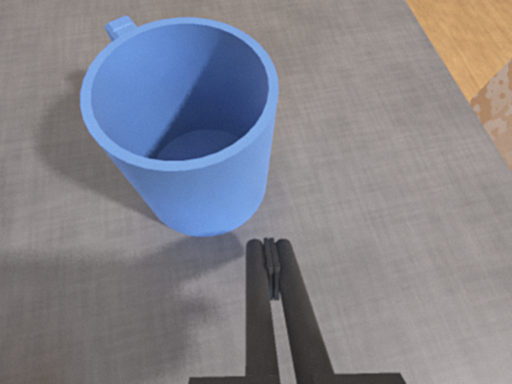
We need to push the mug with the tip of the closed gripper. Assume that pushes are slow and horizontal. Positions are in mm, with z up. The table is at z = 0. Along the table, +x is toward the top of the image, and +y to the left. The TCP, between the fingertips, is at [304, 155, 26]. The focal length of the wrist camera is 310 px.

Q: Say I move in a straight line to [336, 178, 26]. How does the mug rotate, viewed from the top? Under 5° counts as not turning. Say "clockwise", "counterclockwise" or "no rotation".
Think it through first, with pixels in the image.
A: The push goes from [268, 251] to [221, 186].
In the image, it goes mostly up.
The center of mass is at [191, 140]. Projected to the push's height, it's at [194, 147].
The push's line passes through the center of mass.
Pushing up, through the center of mass, slides it with almost no turn.
Answer: no rotation

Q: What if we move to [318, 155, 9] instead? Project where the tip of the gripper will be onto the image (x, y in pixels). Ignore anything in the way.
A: [266, 233]

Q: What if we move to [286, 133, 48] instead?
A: [334, 288]

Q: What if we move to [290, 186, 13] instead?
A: [199, 288]
